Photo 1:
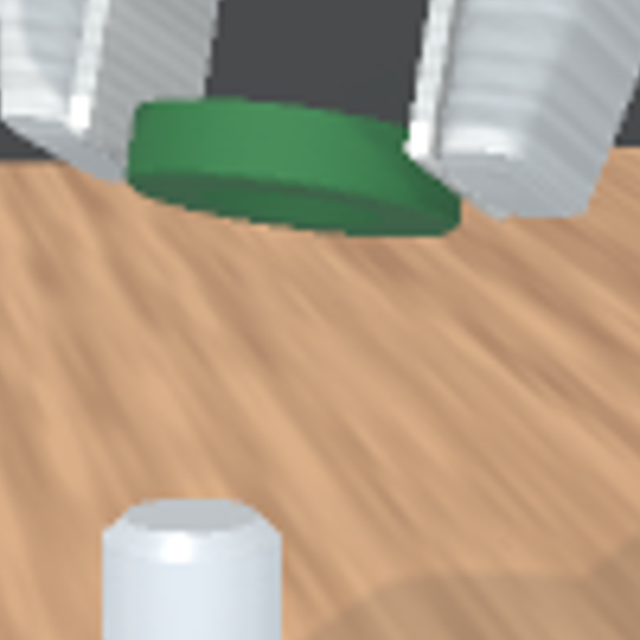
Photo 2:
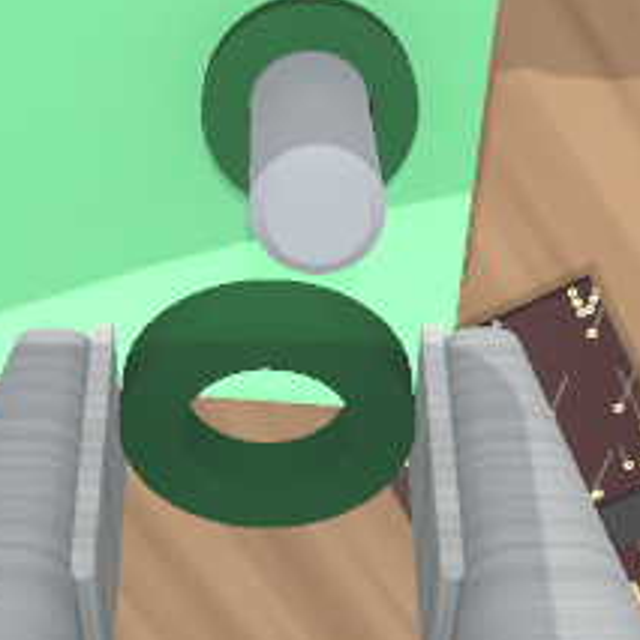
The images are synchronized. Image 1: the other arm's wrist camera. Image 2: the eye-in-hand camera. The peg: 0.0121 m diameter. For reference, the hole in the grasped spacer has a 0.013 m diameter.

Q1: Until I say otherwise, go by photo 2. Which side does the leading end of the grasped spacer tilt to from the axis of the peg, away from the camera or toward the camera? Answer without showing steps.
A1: toward

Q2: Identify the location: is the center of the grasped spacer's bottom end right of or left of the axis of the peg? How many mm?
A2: 4.7 mm left

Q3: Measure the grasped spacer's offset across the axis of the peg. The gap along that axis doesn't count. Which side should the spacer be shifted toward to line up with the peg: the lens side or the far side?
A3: the lens side
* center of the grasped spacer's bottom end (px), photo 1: (291, 208)
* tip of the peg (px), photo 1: (191, 515)
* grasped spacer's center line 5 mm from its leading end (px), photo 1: (301, 134)
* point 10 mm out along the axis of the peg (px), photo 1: (189, 371)
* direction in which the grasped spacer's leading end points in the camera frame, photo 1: [-0.13, 0.99, 0.00]
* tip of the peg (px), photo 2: (318, 216)
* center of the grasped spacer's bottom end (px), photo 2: (267, 385)
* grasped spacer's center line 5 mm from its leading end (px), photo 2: (267, 430)
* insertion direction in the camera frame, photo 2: [0.00, -0.40, 0.92]
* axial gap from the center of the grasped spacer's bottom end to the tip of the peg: 20.2 mm
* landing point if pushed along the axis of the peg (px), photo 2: (267, 289)
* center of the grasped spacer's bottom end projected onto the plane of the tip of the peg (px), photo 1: (292, 497)

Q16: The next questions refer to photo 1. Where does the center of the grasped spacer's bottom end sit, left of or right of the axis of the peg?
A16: right

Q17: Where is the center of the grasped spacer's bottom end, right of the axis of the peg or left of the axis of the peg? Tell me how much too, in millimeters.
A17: 6.9 mm right
